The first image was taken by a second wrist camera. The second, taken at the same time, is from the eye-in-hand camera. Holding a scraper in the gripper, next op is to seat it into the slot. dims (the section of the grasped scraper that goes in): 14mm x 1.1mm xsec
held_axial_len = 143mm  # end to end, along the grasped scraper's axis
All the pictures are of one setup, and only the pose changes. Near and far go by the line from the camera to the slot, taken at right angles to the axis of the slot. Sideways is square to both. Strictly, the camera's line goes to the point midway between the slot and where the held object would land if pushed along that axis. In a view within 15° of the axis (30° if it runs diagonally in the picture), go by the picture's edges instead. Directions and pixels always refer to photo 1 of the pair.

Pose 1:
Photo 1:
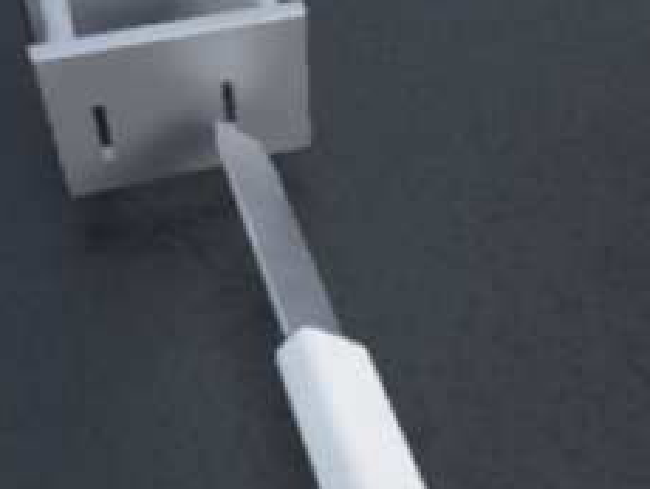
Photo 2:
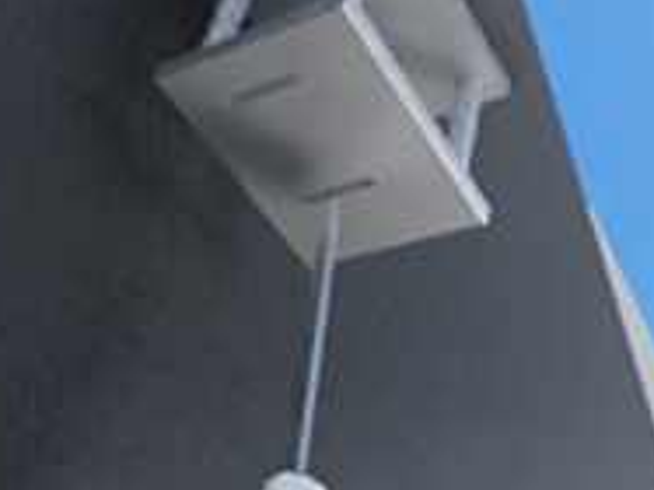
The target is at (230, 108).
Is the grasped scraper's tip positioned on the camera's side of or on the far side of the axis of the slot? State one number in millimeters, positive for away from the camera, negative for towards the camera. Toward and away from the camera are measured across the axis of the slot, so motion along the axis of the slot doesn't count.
0.1
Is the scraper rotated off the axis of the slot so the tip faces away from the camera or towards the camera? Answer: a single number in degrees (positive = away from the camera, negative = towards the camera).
7
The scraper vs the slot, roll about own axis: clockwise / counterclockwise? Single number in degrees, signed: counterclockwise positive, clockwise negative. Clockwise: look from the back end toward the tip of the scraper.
44
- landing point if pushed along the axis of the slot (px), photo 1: (229, 109)

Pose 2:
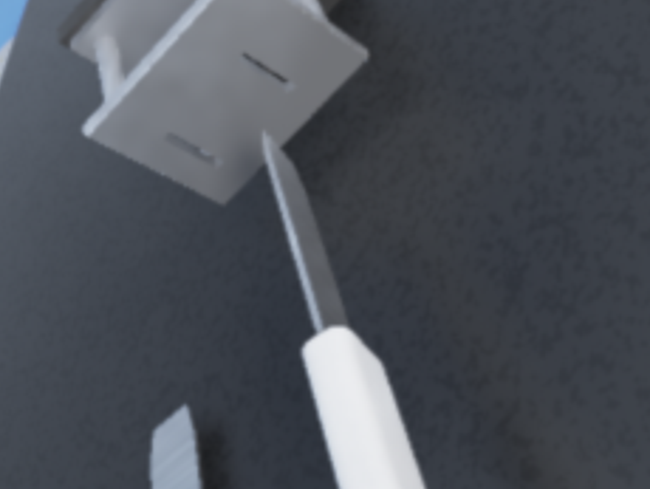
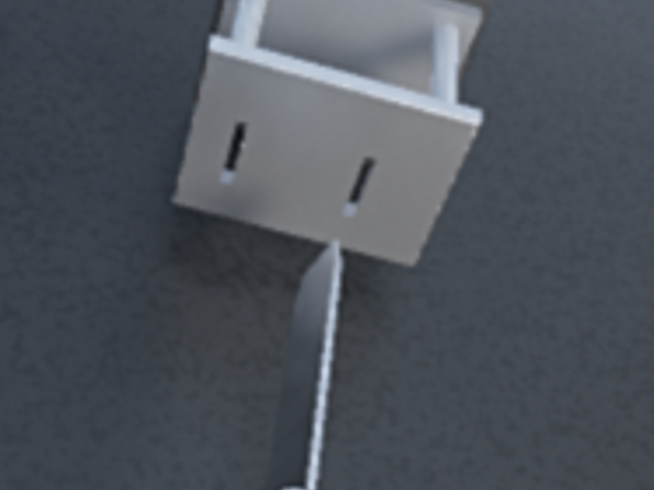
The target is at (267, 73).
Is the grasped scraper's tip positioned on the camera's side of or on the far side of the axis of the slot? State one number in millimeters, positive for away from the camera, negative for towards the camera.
4.3
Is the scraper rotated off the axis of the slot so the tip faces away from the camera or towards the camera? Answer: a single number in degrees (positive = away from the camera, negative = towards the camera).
2
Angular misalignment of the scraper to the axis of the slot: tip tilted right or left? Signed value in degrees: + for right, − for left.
2
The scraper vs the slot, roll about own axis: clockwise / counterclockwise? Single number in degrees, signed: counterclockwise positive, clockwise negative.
-17
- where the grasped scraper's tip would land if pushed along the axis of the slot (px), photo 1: (257, 93)

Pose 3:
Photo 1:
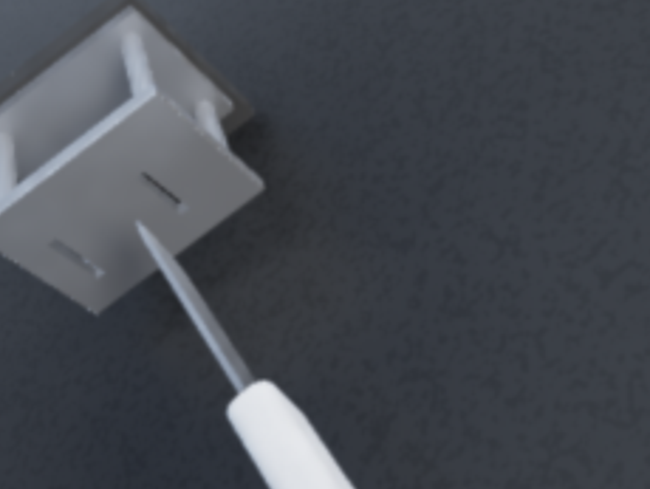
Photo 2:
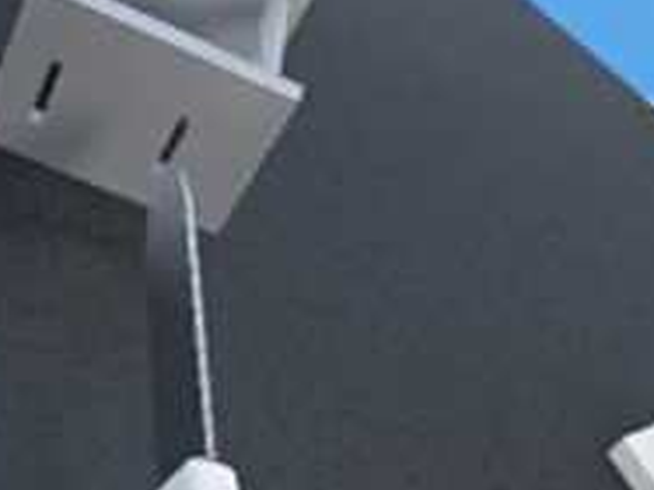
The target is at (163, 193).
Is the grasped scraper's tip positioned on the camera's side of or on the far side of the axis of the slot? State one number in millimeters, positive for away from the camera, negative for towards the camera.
-6.0
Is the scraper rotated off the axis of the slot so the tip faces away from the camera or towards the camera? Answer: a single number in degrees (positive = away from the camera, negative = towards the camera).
6
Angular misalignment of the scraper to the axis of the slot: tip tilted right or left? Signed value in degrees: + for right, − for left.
-11
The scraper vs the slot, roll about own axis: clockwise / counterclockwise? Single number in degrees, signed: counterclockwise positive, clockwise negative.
-8
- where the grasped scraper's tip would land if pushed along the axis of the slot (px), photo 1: (138, 177)

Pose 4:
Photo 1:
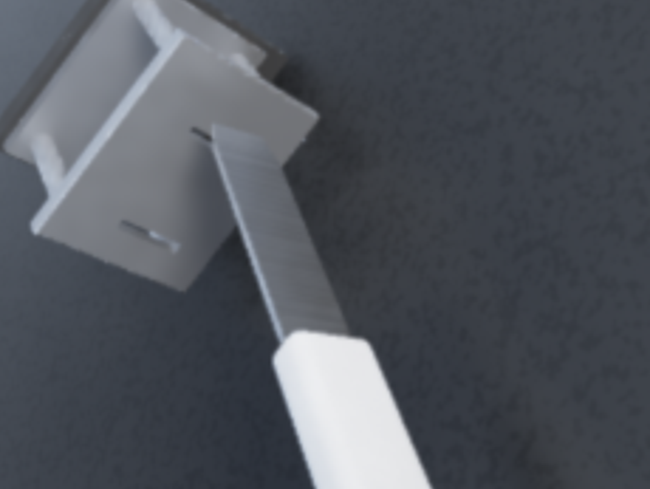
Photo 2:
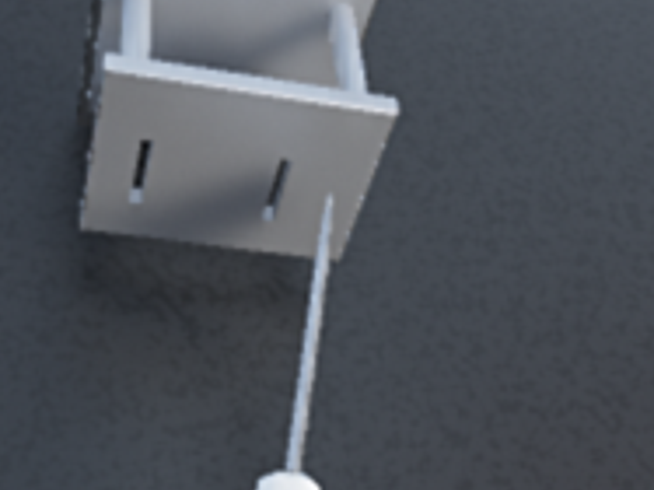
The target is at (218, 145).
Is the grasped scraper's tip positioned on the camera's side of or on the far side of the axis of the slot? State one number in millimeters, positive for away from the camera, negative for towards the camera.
-7.8
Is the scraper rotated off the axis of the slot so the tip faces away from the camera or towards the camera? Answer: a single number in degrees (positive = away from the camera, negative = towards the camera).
-5
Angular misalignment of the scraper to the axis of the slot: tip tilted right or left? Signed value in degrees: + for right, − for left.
9
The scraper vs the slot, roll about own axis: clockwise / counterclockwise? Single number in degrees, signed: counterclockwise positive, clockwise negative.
13
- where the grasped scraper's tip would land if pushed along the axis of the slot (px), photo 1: (220, 107)

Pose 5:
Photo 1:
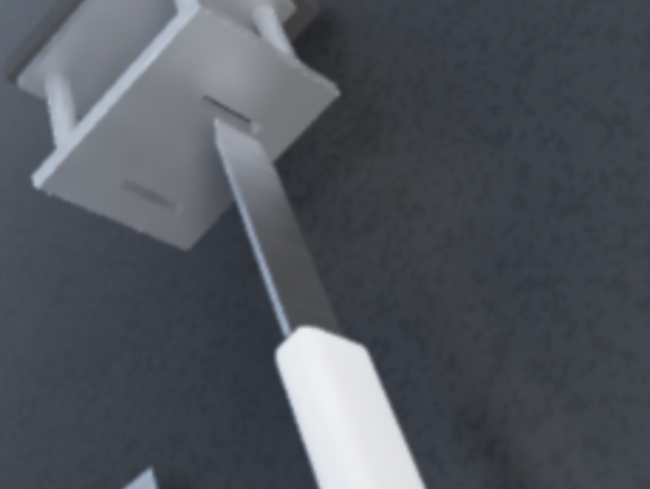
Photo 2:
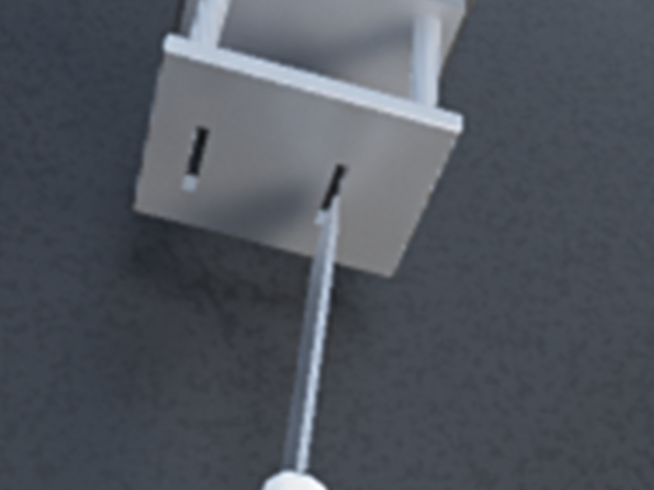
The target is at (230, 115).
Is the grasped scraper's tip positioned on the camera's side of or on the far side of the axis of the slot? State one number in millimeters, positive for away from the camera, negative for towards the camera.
0.0
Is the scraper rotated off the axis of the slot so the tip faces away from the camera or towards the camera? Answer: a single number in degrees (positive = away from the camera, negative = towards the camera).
0
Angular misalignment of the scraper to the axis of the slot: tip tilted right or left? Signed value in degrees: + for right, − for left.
0
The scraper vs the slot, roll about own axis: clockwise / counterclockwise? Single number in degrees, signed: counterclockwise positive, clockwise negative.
0
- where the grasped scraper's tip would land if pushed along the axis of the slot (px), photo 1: (230, 115)
